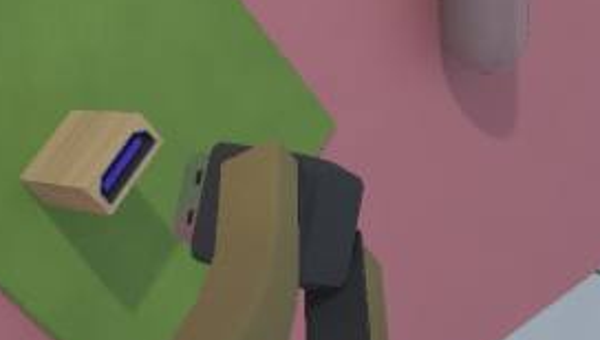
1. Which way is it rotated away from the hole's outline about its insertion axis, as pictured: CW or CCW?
CCW
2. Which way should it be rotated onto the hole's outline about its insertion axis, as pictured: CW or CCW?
CW
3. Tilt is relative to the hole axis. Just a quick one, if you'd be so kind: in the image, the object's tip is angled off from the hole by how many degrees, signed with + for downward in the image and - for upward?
-2.8°
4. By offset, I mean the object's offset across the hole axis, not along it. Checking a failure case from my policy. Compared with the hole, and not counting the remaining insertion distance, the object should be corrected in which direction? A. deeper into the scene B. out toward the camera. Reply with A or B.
A
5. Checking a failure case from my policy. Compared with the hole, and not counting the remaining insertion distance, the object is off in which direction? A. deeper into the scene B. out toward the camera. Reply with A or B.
B
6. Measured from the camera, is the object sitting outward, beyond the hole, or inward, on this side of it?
Inward
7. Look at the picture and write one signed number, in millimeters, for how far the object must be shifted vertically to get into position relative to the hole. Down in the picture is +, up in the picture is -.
-4.1 mm
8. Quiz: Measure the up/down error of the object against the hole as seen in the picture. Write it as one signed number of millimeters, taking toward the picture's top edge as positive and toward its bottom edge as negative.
-4.1 mm
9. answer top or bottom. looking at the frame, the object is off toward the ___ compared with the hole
bottom
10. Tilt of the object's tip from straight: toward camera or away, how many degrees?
Away, 2.1°
